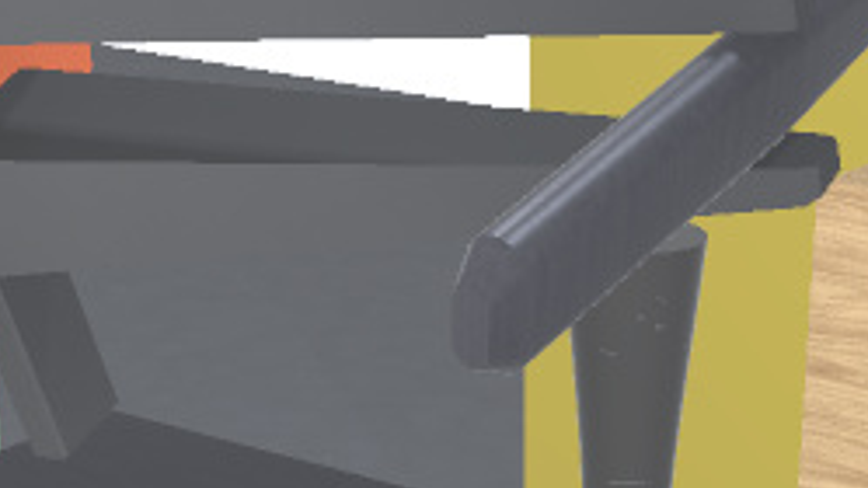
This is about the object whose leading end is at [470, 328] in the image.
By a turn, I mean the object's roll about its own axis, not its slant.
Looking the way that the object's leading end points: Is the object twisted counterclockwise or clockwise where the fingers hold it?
Counterclockwise

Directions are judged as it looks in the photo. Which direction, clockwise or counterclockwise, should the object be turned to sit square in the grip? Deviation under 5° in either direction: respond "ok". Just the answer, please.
Counterclockwise
